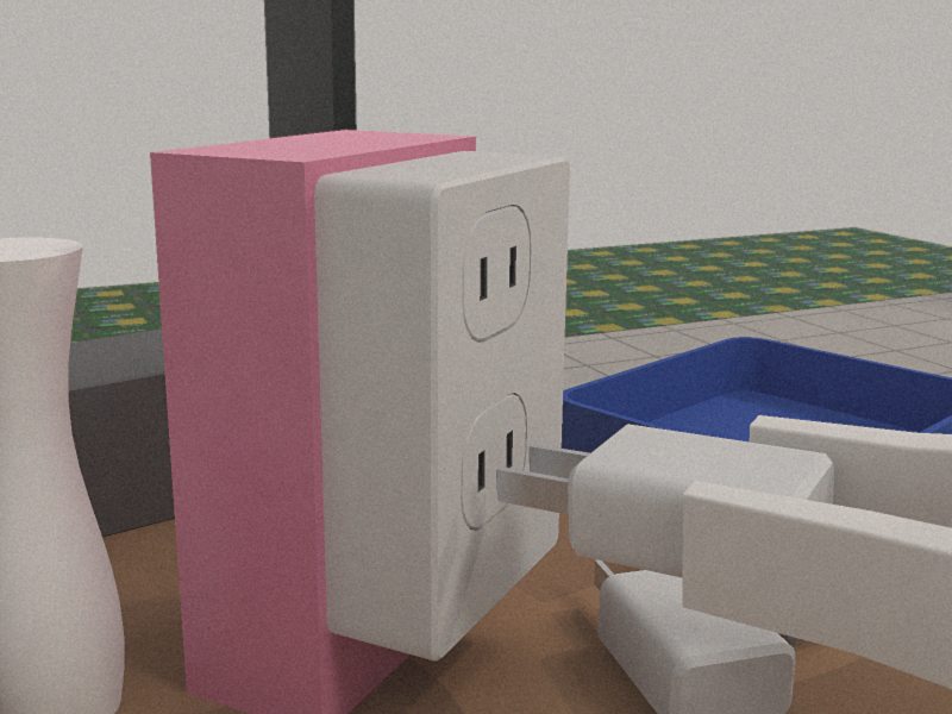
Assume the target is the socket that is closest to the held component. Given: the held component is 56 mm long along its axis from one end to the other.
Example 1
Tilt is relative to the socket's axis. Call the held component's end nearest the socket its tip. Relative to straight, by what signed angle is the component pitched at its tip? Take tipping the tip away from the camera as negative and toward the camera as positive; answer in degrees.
-4.9°

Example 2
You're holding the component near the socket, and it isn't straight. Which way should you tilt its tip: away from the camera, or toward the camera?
toward

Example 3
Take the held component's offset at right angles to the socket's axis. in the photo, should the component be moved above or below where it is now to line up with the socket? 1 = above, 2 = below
1

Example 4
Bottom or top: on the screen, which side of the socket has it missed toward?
bottom

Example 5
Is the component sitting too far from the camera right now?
No

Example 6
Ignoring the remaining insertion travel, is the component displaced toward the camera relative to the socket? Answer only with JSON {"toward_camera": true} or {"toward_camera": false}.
{"toward_camera": true}

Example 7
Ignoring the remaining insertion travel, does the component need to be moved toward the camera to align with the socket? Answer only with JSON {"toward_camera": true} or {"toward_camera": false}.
{"toward_camera": false}
